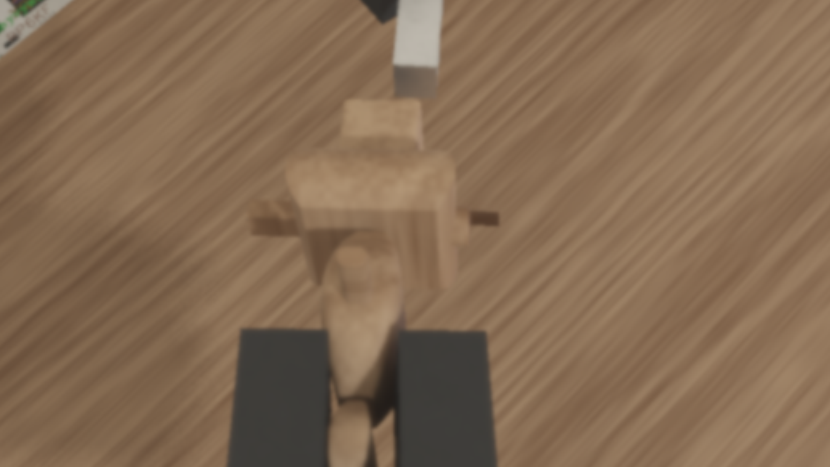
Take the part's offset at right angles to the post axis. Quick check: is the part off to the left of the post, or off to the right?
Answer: It's off to the left.
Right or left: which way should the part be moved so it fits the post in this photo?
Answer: right
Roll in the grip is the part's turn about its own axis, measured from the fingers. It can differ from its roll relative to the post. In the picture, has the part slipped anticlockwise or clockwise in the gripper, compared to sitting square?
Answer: anticlockwise
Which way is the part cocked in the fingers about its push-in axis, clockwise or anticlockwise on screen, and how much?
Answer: anticlockwise, 5°
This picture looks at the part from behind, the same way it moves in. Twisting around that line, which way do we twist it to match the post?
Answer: Clockwise.
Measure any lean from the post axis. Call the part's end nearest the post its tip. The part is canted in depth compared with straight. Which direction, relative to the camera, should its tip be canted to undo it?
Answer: Toward the camera
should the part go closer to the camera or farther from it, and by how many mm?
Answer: closer to the camera, 6 mm
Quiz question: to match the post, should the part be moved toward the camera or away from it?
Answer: Toward it
